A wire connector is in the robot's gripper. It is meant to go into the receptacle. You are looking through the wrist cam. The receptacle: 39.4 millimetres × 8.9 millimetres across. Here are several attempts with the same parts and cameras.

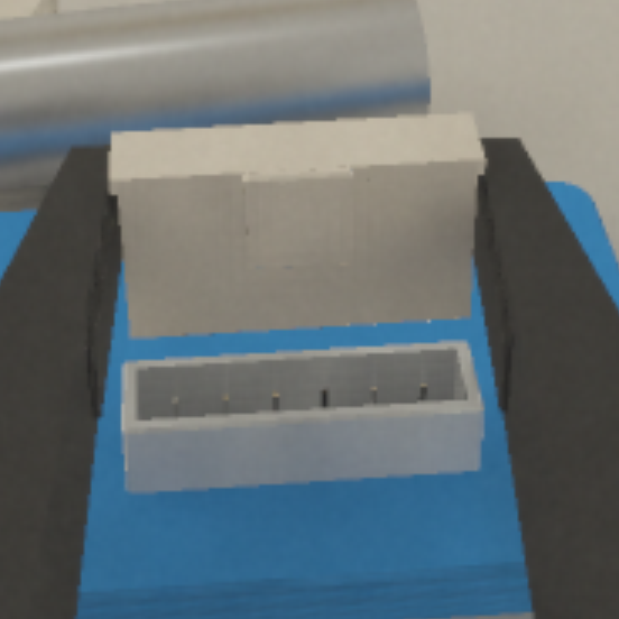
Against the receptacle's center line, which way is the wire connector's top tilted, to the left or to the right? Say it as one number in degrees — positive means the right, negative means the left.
0
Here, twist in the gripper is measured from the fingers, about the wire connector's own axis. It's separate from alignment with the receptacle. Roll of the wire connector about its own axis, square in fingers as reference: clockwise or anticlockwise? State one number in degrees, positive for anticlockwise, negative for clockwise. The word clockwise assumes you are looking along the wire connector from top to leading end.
4
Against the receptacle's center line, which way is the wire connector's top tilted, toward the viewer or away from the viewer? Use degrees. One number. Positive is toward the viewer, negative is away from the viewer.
0
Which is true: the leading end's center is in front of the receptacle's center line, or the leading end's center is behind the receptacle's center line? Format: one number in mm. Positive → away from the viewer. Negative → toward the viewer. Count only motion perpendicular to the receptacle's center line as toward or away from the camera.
0
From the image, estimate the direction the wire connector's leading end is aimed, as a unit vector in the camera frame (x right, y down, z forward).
[0.02, 0.86, 0.51]

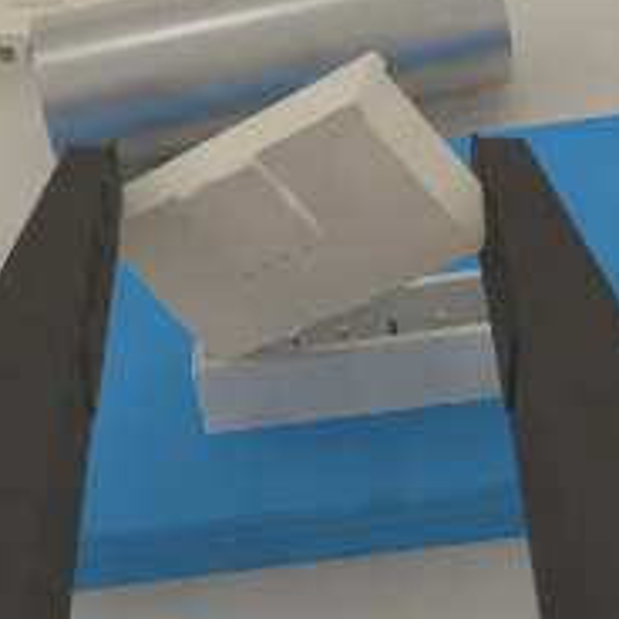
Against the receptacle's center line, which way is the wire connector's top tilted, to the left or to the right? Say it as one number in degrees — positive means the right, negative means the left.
-29
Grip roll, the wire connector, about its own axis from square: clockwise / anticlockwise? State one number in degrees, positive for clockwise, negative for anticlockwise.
20
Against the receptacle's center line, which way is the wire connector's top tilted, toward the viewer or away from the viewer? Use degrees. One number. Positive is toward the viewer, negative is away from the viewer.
-9
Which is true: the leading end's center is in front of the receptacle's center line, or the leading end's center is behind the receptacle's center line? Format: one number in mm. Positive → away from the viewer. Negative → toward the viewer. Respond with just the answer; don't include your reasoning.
-7
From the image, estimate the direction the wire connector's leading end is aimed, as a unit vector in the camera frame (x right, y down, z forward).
[0.63, 0.72, 0.29]

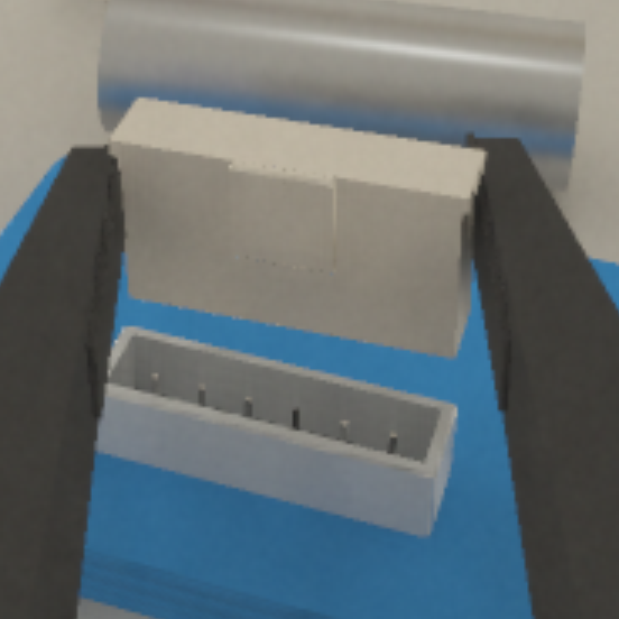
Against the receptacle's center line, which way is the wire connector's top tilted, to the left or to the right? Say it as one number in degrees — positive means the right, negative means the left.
-3
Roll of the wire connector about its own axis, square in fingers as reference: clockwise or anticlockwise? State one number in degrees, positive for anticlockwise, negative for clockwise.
-17
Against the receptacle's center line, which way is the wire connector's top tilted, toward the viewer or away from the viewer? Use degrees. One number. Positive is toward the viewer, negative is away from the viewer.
-1
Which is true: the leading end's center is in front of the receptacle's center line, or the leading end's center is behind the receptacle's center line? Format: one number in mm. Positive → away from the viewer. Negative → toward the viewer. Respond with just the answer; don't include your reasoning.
2
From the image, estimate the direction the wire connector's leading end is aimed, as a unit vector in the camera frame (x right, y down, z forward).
[0.02, 0.86, 0.50]

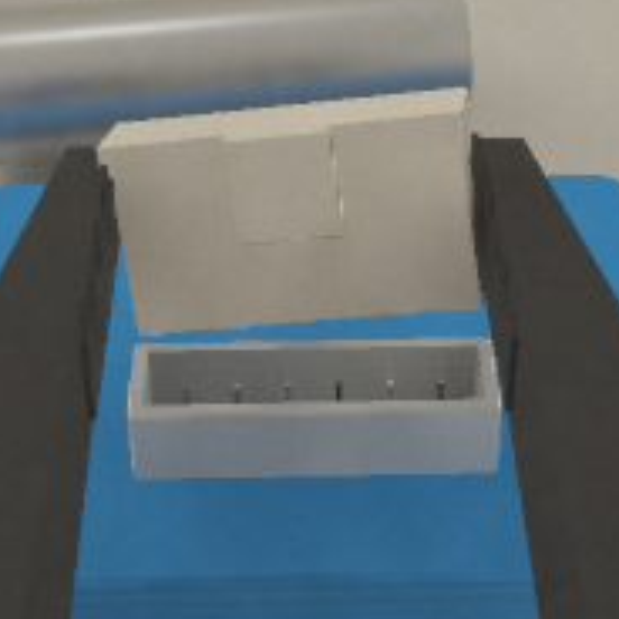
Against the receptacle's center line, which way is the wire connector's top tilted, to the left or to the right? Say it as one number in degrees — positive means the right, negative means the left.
-8
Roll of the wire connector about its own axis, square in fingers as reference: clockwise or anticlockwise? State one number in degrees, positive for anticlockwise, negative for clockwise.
-9
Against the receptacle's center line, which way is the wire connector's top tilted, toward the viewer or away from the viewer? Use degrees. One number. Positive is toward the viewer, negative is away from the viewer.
-18
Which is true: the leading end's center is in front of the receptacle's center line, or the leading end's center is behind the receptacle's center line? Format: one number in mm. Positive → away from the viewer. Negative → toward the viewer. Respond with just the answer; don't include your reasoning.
0
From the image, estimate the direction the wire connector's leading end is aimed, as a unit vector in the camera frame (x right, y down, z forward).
[0.15, 0.96, 0.22]

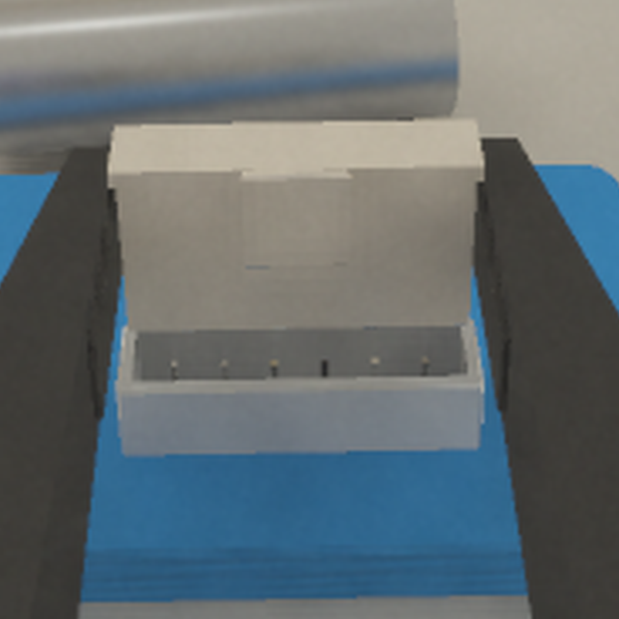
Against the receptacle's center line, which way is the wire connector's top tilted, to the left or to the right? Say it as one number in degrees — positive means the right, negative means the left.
0
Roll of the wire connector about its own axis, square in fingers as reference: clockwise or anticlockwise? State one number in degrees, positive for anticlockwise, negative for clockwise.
0
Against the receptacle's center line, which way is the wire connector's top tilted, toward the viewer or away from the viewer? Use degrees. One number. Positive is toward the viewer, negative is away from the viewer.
0
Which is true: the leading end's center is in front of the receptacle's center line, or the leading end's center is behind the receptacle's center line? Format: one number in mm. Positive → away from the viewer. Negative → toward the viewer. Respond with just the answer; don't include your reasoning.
0
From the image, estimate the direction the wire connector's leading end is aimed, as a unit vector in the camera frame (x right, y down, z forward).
[0.02, 0.86, 0.50]

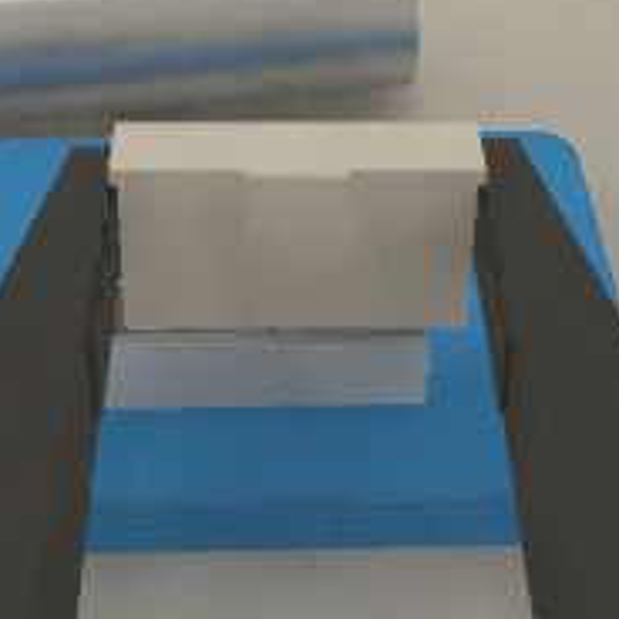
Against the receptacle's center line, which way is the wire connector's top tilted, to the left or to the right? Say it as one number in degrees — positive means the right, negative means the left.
1
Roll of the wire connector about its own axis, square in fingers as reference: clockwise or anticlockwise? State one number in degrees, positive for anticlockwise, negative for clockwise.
0
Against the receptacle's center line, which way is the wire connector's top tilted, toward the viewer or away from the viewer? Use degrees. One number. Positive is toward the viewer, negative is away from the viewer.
0
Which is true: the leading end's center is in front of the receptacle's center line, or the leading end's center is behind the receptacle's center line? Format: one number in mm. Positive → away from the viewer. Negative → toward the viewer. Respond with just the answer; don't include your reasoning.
-4
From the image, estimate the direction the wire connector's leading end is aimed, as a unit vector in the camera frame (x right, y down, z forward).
[-0.01, 0.86, 0.50]

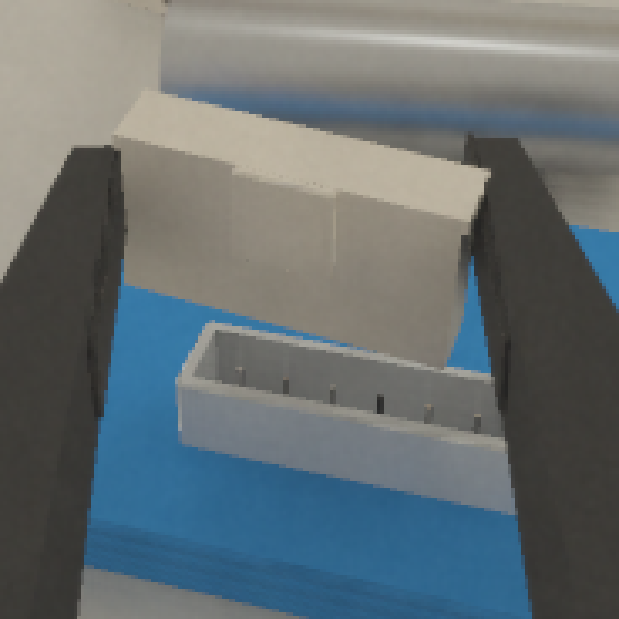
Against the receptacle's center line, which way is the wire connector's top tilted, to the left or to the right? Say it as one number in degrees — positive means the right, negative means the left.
3
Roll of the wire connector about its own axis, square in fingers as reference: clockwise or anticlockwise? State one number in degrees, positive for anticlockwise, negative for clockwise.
-19
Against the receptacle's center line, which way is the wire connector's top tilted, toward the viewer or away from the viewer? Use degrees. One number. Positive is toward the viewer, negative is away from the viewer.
4
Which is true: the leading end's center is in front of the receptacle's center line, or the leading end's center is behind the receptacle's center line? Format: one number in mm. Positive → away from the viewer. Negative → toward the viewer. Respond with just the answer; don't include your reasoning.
-1
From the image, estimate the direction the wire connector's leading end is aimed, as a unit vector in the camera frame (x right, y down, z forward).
[-0.03, 0.83, 0.56]

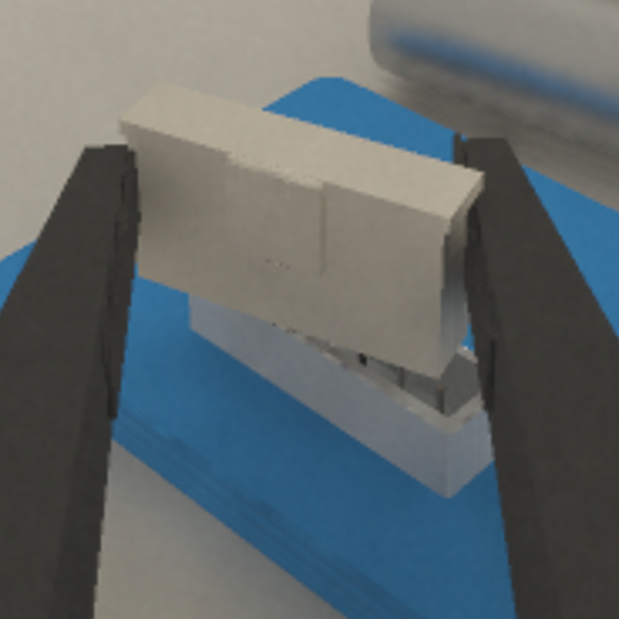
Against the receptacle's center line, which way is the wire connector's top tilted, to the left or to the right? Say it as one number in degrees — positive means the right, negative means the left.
0
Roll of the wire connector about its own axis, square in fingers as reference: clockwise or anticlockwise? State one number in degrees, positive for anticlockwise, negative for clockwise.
-29
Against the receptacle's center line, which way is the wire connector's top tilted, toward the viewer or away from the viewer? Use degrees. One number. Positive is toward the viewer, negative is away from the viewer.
0
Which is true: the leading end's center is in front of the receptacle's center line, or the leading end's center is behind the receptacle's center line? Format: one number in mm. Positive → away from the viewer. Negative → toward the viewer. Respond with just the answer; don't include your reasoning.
-3
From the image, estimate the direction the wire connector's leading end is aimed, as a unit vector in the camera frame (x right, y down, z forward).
[0.02, 0.86, 0.50]
